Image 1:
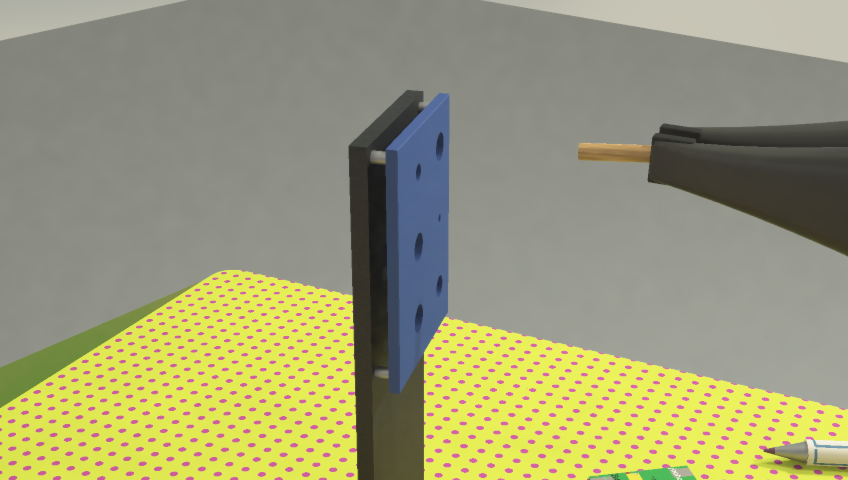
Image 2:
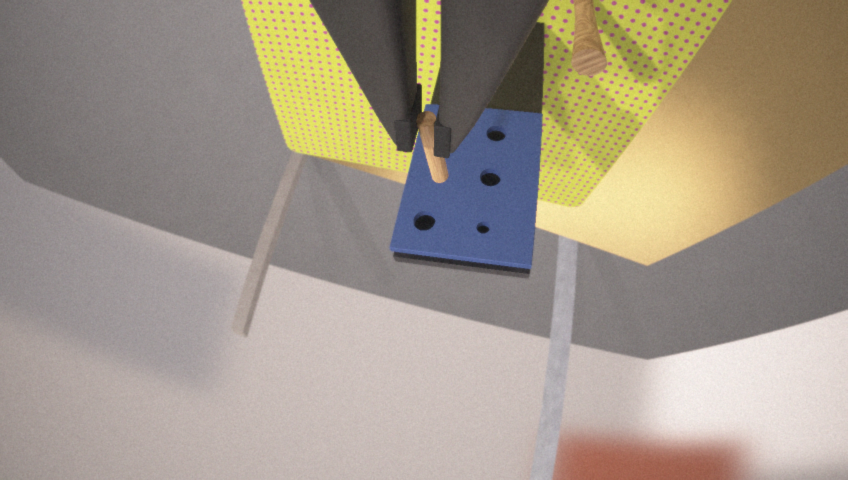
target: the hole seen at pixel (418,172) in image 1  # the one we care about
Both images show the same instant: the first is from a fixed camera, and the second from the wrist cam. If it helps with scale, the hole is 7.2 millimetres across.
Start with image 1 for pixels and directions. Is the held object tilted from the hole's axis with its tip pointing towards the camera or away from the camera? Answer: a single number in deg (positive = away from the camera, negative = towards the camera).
0
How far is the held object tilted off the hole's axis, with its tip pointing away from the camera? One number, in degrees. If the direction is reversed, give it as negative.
0
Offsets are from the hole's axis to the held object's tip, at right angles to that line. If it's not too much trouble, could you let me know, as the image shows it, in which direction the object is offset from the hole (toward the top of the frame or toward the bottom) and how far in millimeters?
Toward the top of the frame, 13.9 mm
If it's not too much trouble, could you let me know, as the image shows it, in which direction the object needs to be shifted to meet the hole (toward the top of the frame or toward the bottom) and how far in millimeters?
Toward the bottom of the frame, 13.9 mm
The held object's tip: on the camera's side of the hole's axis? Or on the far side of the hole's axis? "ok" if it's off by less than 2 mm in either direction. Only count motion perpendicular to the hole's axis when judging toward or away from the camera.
Far side
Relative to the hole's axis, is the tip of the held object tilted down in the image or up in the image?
Down
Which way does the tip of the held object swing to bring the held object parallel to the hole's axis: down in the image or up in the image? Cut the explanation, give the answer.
Up
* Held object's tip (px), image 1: [579, 151]
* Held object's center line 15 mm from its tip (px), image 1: [618, 152]
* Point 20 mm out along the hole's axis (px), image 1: [467, 177]
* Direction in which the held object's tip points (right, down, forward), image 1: [-0.97, -0.05, 0.25]
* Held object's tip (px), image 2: [440, 175]
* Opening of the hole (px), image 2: [483, 227]
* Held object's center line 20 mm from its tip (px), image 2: [433, 147]
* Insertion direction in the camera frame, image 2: [0.12, 0.42, 0.90]
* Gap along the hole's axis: 60.8 mm
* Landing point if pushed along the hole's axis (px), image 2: [451, 239]
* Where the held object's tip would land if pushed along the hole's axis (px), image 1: [429, 138]
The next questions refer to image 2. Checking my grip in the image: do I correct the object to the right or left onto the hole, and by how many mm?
Right, 17.6 mm
